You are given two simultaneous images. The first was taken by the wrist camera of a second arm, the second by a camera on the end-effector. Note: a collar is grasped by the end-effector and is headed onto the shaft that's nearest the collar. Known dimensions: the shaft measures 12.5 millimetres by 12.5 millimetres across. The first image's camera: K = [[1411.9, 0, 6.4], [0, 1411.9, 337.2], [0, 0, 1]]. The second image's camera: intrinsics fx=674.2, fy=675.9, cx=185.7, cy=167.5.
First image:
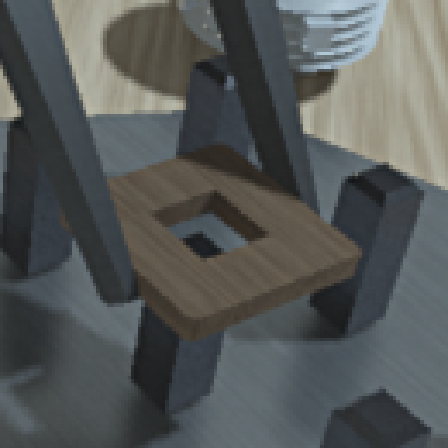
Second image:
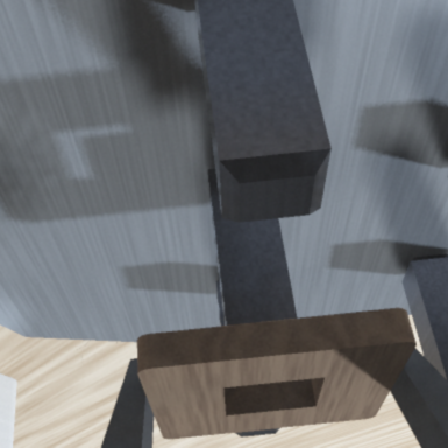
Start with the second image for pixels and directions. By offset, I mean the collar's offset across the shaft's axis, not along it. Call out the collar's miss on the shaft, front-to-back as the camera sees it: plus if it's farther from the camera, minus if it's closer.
+1.4 mm
